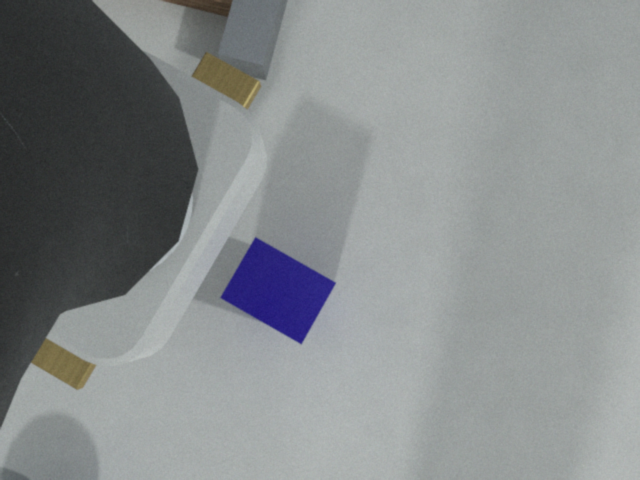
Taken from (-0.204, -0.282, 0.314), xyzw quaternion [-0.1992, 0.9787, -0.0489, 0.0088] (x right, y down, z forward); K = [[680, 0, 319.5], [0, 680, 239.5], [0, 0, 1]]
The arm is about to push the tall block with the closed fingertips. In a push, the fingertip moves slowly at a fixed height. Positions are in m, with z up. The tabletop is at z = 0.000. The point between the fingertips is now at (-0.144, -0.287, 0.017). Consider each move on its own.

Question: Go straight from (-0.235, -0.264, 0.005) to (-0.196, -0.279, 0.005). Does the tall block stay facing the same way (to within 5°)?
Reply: Yes.

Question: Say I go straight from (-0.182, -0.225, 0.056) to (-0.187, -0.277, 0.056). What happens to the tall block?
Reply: It starts to tip over.
